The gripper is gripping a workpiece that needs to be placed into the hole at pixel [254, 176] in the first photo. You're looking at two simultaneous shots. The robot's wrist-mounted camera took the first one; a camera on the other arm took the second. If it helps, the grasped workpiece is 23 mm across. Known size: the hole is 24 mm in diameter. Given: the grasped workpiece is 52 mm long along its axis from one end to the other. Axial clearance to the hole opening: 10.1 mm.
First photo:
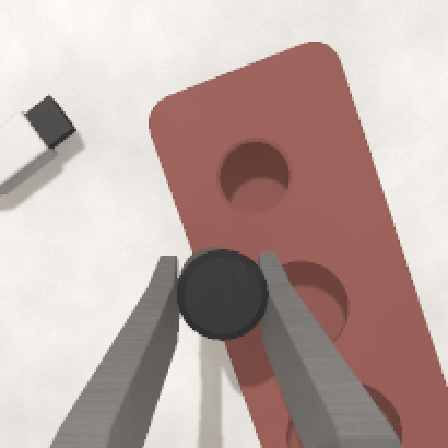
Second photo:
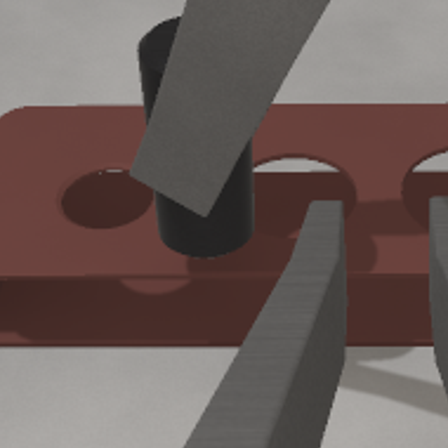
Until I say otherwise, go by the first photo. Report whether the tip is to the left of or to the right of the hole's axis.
Left
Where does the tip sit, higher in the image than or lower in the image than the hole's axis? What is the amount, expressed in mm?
Lower, 36 mm
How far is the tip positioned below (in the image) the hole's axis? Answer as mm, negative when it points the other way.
+36
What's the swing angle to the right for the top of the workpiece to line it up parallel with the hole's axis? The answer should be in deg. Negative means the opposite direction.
-3
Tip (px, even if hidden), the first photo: [213, 281]
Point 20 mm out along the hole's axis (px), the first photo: [258, 170]
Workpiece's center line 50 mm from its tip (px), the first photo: [222, 295]
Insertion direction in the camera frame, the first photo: [0.07, -0.10, 0.99]
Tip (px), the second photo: [207, 232]
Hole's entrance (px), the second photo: [107, 195]
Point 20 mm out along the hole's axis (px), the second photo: [95, 134]
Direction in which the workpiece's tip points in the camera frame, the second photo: [0.00, 0.73, 0.68]
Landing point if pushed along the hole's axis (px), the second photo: [210, 262]
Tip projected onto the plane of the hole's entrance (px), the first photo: [213, 279]
